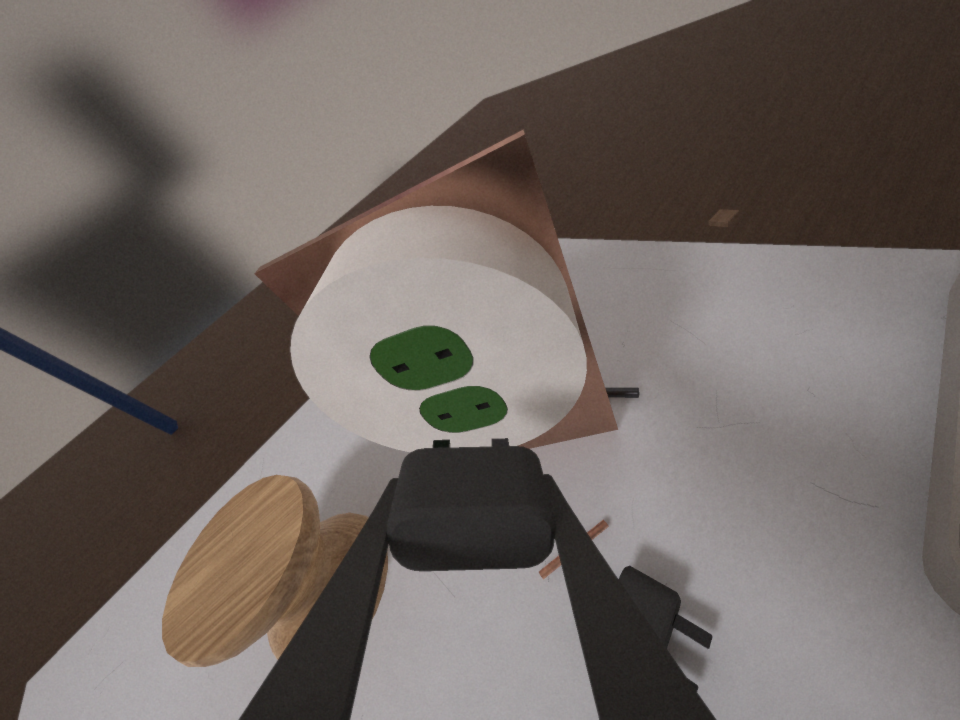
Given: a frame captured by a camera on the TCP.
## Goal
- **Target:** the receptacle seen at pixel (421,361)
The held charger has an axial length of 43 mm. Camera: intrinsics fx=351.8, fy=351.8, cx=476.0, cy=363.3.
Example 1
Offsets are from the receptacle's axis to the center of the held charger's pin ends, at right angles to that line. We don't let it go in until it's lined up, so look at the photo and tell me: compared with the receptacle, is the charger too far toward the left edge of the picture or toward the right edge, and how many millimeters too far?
Toward the right edge, 23.1 mm
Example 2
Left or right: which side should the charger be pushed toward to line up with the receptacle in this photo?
left
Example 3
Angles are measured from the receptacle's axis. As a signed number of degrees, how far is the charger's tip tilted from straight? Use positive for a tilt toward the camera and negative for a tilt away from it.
-20°
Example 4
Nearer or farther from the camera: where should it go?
nearer
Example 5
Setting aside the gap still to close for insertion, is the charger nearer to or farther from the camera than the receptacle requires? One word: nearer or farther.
farther
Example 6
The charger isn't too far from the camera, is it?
Yes, it is.
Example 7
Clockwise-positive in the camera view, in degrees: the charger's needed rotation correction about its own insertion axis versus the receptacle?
-24°
